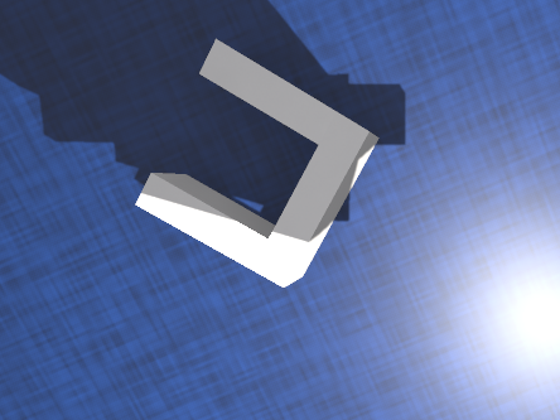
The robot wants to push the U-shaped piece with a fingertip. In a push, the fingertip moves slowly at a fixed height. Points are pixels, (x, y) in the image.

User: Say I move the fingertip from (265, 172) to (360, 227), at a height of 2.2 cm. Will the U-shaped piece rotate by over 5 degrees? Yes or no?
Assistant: No
